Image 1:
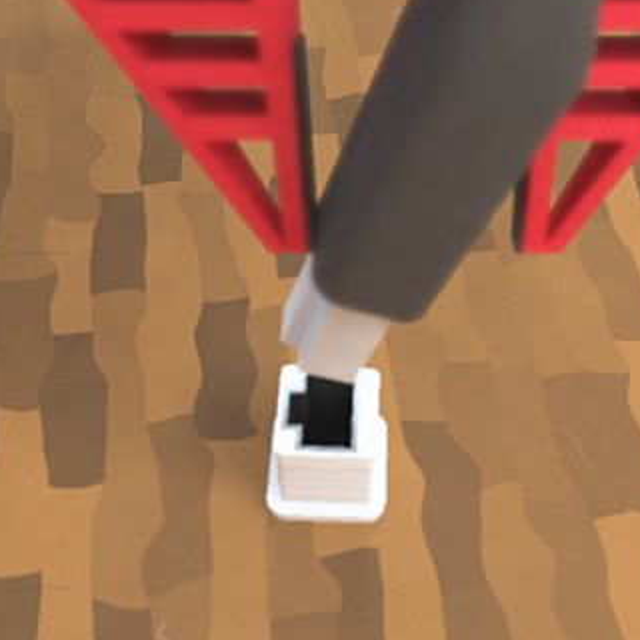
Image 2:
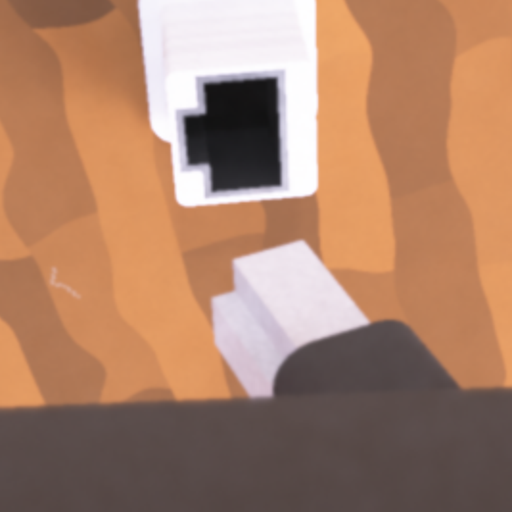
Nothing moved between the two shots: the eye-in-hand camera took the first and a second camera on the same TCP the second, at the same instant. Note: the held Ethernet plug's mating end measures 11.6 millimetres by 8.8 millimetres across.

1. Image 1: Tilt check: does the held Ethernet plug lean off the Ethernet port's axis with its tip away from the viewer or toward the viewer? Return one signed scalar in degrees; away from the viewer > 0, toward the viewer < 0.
1
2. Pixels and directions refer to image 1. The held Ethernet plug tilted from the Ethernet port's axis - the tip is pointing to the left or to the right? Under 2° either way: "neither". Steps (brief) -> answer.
Tip at (327, 337)
30 mm back along its center line: (427, 157)
If it were straight, that would be at (326, 137)
The difference has a component of 101.5 px to the right
At about 11.2 px/mm, that's 101.5 / 11.2 = 9.1 mm
Its back end leans asin(9.1 / 30) = 18° that way, so its tip points to the left
Answer: left
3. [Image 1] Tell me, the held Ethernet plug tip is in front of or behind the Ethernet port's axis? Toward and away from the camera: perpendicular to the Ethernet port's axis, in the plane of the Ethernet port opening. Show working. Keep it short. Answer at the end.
Image 1: tip at (327, 337), Ethernet port at (328, 410)
Image 2: tip at (269, 302), Ethernet port at (243, 135)
Let g be the gap along the axis, d the offset away from image 1's camera, and s the offset to the right in image 1
s ≈ -0.1 mm
In image 1 it looks 8.7 mm out along the axis: 0.52 g + 0.86 d = 8.7
In image 2 it looks 14.7 mm out along the axis: 0.5 g - 0.86 d + 0.04 s = 14.7
Solving: g = 22.9 mm, d = -3.8 mm
Answer: in front
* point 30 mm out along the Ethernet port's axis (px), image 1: (328, 274)
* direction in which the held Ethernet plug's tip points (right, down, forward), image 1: [-0.38, 0.47, 0.80]
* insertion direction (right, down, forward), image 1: [-0.09, 0.51, 0.86]
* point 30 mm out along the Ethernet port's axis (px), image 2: (275, 317)
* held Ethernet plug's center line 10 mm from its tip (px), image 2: (316, 366)
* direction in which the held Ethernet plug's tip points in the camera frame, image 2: [-0.40, -0.60, 0.69]
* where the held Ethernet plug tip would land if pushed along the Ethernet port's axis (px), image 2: (246, 168)
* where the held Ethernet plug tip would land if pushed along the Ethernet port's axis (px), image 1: (327, 432)
